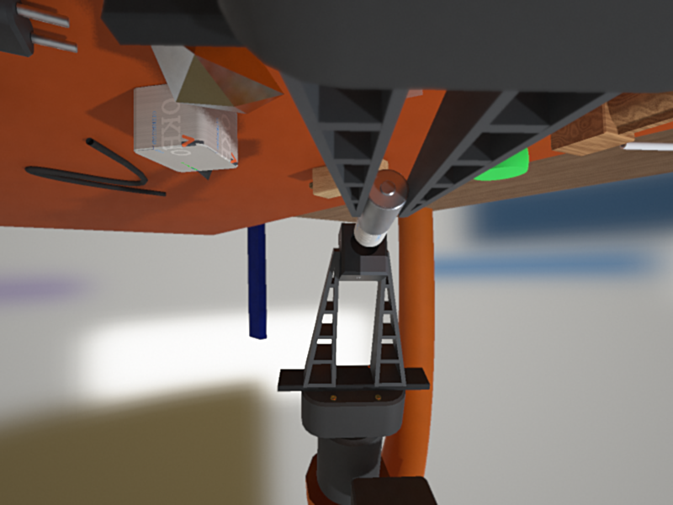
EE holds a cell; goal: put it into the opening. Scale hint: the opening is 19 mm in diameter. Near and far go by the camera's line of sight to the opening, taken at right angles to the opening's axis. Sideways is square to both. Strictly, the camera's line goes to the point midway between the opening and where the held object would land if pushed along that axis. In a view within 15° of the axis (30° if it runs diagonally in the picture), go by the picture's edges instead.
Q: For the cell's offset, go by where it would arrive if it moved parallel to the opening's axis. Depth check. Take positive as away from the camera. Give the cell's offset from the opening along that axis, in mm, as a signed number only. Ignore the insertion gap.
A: +1.8
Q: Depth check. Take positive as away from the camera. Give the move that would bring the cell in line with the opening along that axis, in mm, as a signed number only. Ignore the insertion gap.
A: -1.8
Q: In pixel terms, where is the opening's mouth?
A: (365, 241)
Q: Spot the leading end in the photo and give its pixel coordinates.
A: (369, 232)
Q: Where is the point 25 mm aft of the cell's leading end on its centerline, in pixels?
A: (374, 219)
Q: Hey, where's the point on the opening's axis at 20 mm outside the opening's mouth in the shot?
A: (370, 233)
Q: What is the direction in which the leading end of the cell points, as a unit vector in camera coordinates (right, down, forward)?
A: [-0.02, 0.22, 0.98]
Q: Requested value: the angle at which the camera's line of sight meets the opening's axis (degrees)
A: 17°
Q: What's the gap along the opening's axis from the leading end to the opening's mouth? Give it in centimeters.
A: 1.54 cm
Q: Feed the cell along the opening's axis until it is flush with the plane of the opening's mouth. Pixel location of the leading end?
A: (365, 238)
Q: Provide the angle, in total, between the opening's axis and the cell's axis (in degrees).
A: 2°
